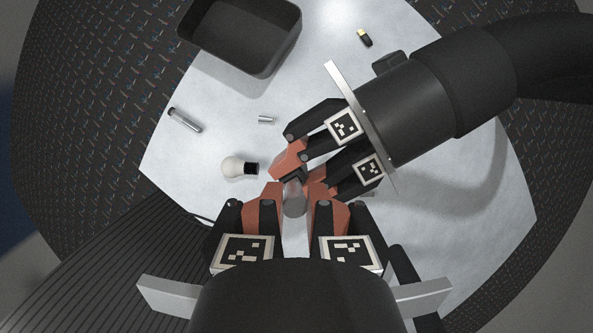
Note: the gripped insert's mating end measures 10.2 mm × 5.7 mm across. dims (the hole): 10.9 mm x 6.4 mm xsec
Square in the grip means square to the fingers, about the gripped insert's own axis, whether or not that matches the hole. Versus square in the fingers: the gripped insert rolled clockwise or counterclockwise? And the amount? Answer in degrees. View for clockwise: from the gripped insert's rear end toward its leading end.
Counterclockwise, 31 degrees
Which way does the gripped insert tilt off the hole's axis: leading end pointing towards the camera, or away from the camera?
Away
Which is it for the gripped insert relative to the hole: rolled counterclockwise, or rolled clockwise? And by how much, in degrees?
Clockwise, 5 degrees
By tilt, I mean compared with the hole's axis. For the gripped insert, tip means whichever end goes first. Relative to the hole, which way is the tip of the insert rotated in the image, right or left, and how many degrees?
Left, 3 degrees
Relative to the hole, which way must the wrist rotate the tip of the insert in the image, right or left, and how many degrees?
Right, 3 degrees
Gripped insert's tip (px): [292, 183]
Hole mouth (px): [292, 182]
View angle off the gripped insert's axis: 23 degrees
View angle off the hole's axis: 25 degrees
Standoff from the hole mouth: 2.3 mm
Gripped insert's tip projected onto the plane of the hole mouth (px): [292, 182]
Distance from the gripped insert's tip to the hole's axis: 0.3 mm
